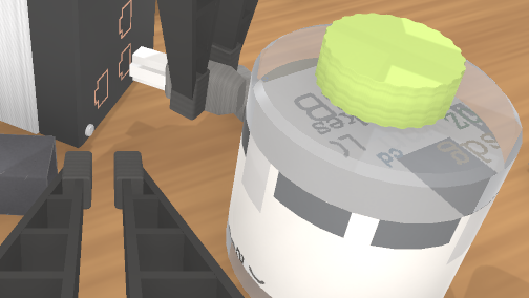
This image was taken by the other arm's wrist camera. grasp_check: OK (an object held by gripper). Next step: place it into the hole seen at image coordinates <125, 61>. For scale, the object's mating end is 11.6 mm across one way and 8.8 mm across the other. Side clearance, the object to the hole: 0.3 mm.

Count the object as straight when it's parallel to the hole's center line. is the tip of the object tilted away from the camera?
yes
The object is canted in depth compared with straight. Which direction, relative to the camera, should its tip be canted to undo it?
Toward the camera
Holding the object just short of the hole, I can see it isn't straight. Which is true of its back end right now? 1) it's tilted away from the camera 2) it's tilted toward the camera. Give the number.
2
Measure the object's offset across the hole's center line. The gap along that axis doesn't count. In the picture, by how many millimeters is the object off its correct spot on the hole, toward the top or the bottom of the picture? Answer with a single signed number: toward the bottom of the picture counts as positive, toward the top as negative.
-0.7 mm
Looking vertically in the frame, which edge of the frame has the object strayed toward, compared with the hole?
The top edge
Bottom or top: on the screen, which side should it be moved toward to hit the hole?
bottom
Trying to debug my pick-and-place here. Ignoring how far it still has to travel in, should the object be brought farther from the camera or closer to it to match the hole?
Farther
